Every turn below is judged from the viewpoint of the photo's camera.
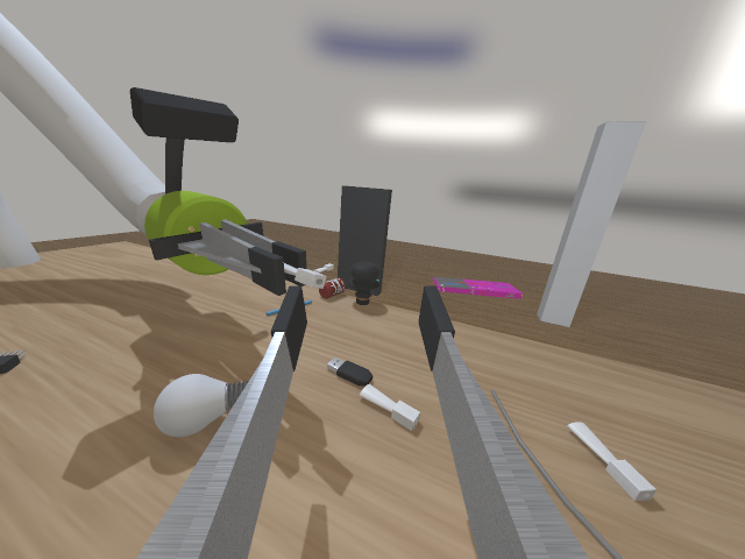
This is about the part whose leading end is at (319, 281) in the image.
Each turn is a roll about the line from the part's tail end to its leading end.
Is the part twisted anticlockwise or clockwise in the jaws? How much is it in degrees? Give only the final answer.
25 deg clockwise

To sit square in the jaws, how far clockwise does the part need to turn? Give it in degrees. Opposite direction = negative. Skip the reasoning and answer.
-25
